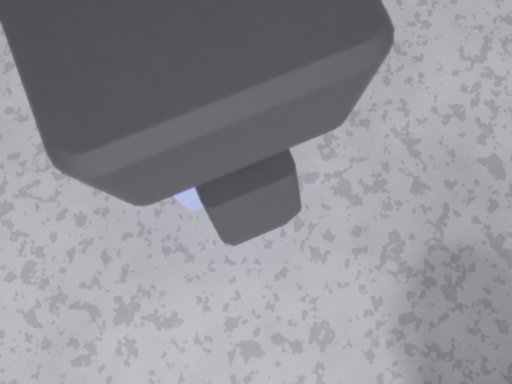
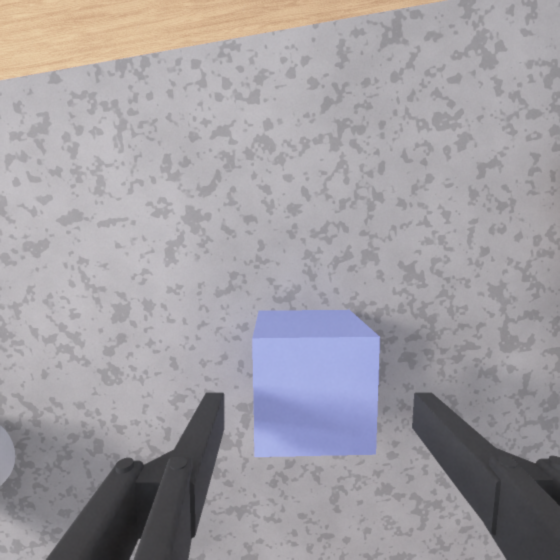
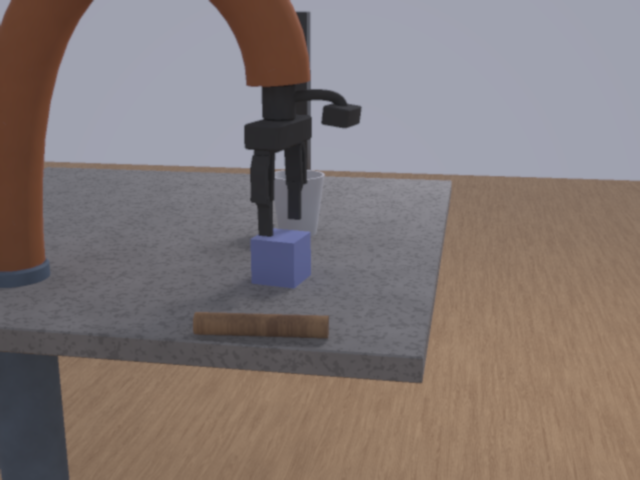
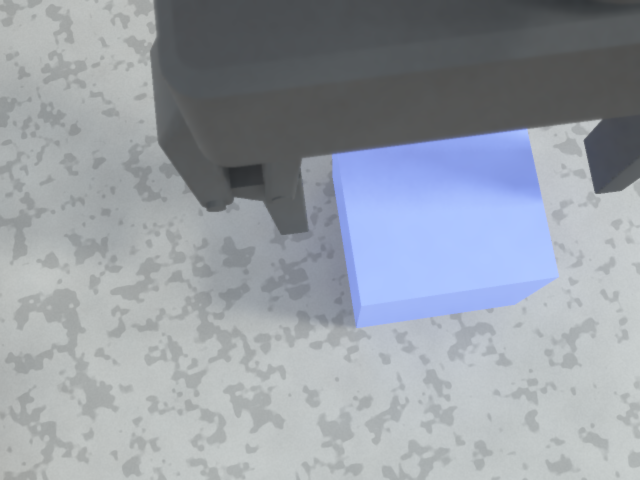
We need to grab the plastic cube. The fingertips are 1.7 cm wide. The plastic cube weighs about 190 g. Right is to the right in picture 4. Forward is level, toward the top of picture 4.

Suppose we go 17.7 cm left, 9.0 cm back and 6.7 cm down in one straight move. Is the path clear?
No
